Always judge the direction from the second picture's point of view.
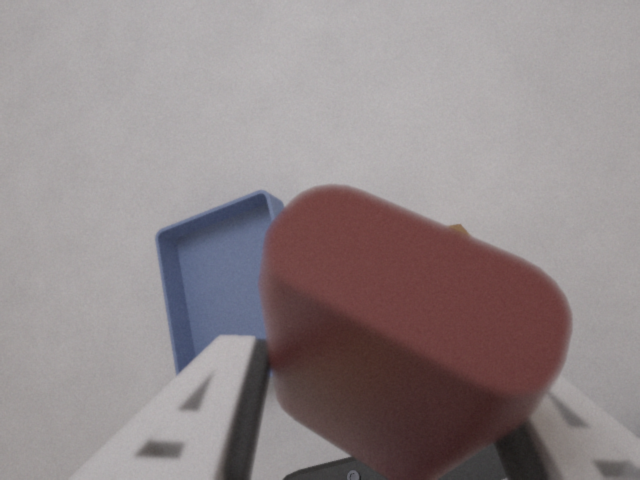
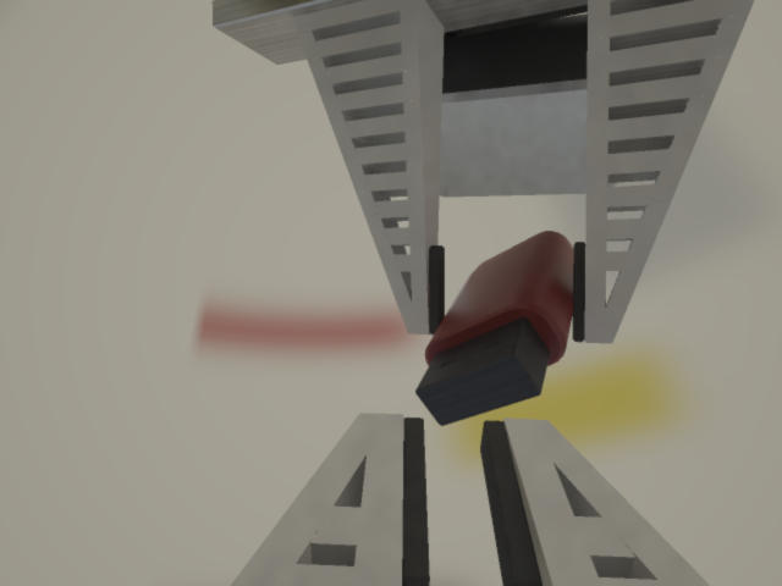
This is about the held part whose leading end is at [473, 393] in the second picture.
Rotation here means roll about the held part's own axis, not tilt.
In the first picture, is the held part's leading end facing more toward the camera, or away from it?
away
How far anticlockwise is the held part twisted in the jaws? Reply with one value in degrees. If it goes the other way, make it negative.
28
